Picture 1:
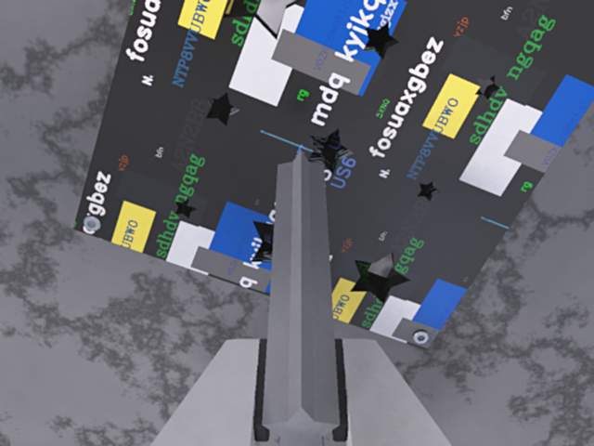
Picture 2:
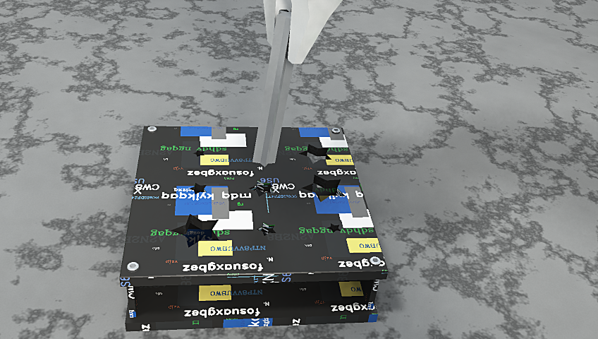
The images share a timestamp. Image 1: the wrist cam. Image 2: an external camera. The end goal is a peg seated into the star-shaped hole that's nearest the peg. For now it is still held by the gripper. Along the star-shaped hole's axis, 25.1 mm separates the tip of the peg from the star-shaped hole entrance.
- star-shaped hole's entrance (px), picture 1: x=327, y=151
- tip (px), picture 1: x=300, y=171
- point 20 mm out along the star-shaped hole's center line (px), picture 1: x=329, y=179
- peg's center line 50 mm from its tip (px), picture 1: x=300, y=306
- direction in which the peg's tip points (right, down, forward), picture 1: [0.00, -0.59, 0.81]
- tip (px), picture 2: x=263, y=160
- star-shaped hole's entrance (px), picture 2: x=262, y=188
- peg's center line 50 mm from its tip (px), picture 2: x=278, y=71
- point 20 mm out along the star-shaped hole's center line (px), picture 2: x=264, y=158
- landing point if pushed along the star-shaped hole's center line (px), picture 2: x=260, y=198
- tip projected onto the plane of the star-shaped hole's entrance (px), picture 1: x=302, y=135
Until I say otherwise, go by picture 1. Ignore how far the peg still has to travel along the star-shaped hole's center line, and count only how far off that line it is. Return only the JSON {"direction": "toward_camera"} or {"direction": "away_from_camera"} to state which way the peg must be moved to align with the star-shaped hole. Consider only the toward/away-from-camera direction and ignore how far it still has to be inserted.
{"direction": "away_from_camera"}
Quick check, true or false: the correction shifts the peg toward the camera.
False
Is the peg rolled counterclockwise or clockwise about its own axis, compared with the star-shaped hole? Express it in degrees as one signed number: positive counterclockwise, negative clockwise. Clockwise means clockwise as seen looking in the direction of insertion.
22.5
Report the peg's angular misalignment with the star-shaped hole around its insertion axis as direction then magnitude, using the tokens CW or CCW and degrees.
CCW 22.5
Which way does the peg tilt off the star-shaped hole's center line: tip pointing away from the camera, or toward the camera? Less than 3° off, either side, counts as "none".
toward
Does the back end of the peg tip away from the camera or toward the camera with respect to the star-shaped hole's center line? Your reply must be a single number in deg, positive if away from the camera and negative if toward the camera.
6.8
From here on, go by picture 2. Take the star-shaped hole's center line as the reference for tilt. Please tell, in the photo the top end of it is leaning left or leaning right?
right
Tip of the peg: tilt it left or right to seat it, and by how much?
Right by 5.6°
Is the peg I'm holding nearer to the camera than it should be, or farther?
It's nearer than it should be.
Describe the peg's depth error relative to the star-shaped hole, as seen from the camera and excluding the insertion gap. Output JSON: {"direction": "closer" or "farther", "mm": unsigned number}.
{"direction": "closer", "mm": 9.1}
